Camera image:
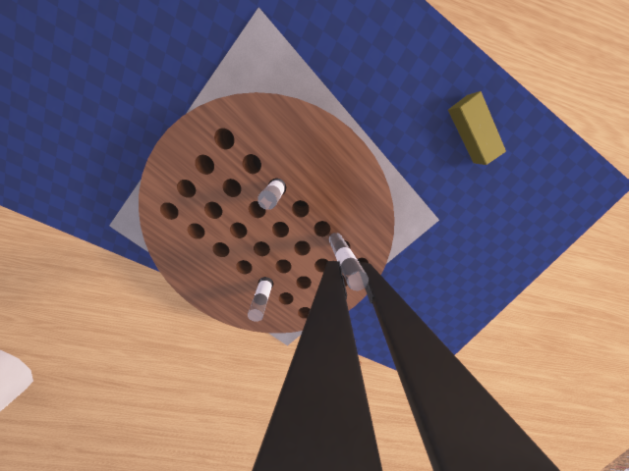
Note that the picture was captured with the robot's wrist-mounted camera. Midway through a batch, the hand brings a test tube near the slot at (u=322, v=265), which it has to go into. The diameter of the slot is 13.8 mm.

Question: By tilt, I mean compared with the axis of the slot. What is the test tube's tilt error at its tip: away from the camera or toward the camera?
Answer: The tip is off by 5° away from the camera.

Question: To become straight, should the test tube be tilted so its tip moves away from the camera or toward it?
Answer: It should be tilted so its tip moves toward the camera.

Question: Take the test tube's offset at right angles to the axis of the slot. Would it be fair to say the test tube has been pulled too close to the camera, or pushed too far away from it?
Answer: pulled

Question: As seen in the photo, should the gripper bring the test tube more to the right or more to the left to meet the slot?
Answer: It should bring it more to the left.

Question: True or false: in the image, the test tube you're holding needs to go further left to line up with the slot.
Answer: True

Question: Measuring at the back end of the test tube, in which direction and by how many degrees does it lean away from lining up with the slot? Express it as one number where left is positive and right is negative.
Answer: -4°

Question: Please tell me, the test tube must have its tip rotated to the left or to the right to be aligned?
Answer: To the right.

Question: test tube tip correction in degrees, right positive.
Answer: 4
